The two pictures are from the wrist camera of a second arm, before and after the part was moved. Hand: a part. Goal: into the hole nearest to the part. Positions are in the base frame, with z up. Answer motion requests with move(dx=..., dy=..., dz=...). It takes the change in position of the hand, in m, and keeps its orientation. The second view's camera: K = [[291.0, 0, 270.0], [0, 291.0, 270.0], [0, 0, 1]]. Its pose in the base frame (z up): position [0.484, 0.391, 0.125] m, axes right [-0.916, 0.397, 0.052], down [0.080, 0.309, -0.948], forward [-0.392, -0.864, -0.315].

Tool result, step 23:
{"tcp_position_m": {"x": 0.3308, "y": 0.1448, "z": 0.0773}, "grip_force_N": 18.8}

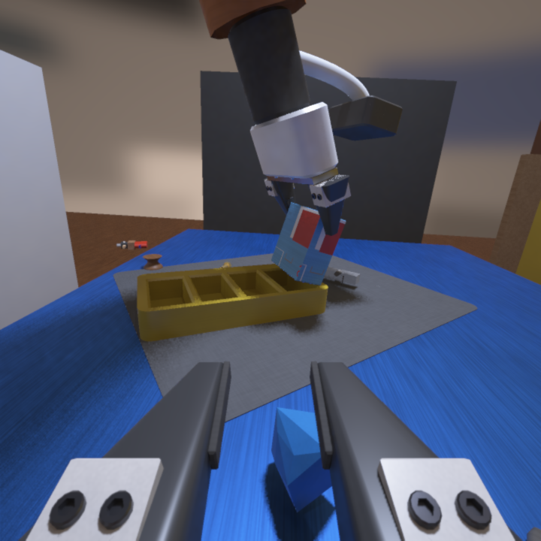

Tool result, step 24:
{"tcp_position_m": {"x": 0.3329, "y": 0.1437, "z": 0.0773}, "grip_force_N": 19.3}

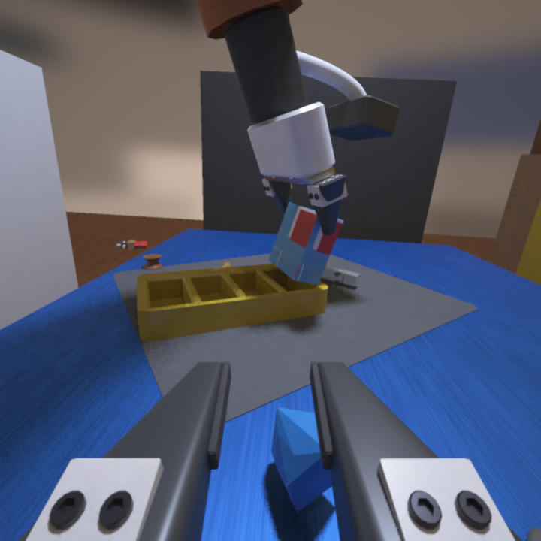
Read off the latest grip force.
19.3 N
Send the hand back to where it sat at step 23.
move(dx=-0.0021, dy=0.0011, dz=0.0000)
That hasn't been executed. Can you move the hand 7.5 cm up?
move(dx=0.0000, dy=0.0000, dz=0.0750)
